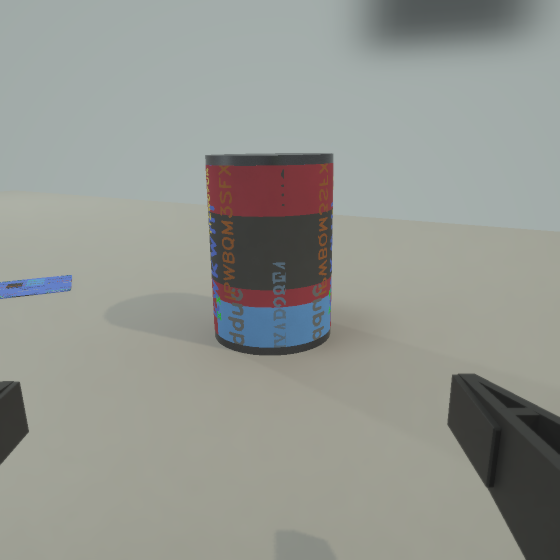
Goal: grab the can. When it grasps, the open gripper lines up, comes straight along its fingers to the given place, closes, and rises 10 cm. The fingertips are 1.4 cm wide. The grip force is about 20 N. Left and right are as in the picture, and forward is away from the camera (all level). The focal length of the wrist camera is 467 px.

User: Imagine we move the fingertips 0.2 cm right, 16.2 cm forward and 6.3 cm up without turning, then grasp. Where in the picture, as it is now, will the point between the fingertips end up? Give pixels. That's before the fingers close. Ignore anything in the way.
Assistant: (263, 140)

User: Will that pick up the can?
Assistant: No.
